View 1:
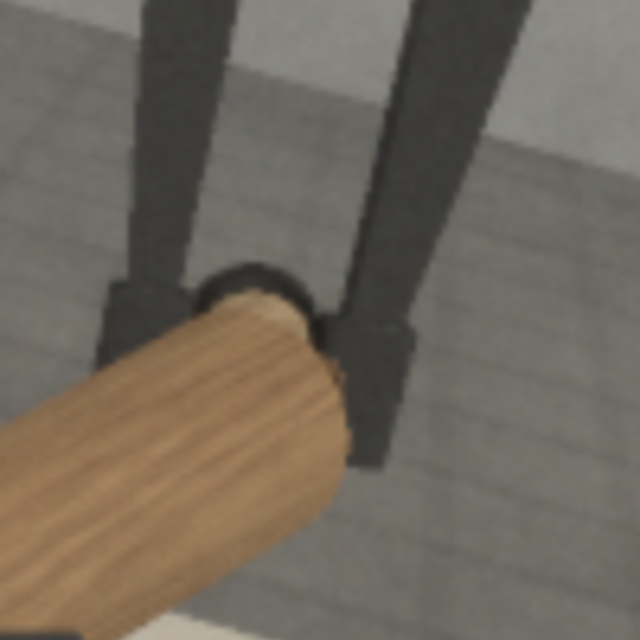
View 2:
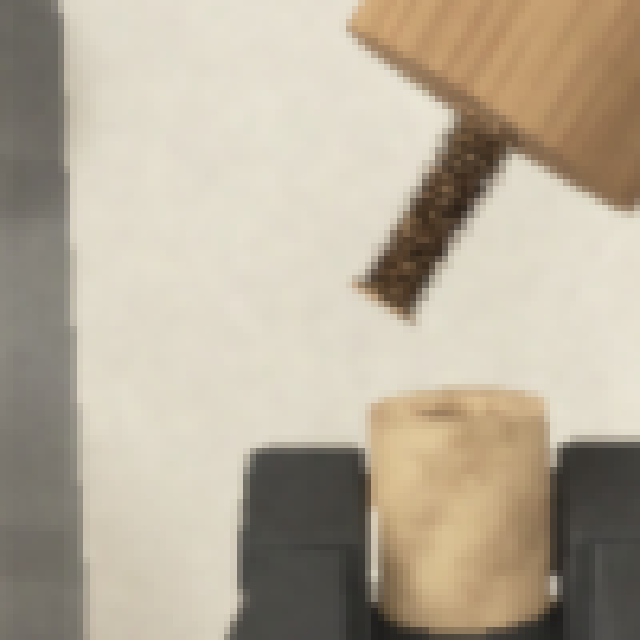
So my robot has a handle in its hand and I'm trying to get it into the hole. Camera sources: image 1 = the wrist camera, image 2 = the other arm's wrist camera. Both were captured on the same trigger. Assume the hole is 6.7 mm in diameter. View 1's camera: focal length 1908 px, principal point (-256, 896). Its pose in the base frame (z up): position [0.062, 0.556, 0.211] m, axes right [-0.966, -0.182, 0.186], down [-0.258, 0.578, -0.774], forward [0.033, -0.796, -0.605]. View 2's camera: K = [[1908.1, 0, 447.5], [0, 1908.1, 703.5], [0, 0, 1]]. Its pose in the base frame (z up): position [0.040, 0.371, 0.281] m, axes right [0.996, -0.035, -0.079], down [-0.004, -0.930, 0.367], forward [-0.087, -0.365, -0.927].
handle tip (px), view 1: (320, 381)
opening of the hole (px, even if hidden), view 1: (253, 399)
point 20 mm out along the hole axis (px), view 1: (259, 468)
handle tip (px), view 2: (382, 305)
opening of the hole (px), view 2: (457, 407)
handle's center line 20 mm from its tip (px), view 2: (527, 61)
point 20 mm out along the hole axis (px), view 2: (448, 142)
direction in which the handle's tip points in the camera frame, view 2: [-0.53, 0.83, 0.19]
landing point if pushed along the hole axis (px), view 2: (388, 429)
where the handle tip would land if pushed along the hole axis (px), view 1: (315, 351)
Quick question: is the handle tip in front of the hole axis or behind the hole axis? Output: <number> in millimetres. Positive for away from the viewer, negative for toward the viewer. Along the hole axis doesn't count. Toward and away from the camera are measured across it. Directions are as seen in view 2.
-6.4
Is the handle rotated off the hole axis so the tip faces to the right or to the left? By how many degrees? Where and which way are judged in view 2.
left, 34°
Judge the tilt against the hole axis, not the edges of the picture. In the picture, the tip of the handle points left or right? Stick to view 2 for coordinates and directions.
left
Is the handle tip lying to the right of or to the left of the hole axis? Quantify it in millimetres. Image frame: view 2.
left, 5.4 mm
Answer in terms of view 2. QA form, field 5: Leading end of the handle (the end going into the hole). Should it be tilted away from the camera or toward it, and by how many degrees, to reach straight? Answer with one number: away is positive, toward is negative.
8°
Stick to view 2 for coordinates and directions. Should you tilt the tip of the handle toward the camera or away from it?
away
